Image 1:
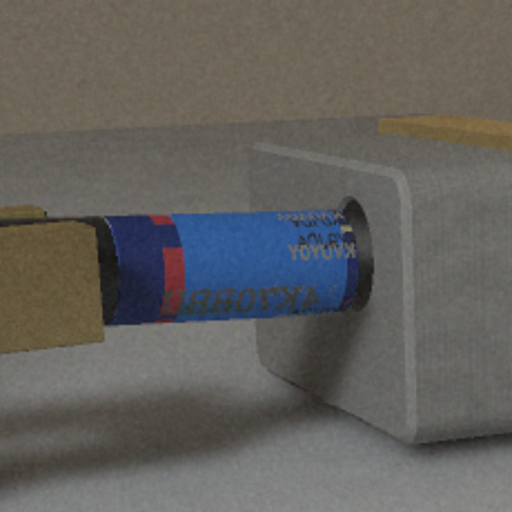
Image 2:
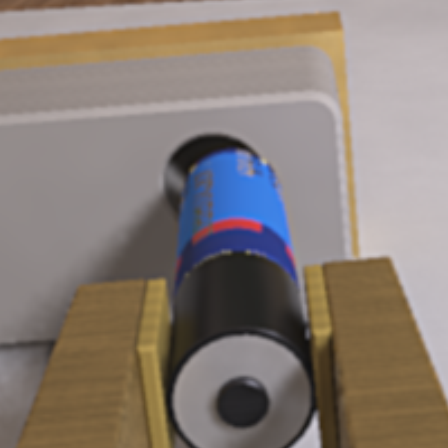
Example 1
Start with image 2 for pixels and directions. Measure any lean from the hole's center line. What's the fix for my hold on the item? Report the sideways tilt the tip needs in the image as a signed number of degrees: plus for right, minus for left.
3°
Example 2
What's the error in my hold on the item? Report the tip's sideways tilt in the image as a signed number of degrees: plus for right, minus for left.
-3°
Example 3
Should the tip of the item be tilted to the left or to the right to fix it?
The tip should be tilted to the right.
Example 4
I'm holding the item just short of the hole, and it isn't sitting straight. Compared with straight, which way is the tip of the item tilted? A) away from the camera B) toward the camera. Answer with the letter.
A
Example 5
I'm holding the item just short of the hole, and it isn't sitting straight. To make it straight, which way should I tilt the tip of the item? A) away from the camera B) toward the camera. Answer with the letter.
B
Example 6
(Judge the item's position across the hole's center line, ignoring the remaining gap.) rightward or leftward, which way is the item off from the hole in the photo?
rightward
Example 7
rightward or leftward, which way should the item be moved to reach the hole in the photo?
leftward
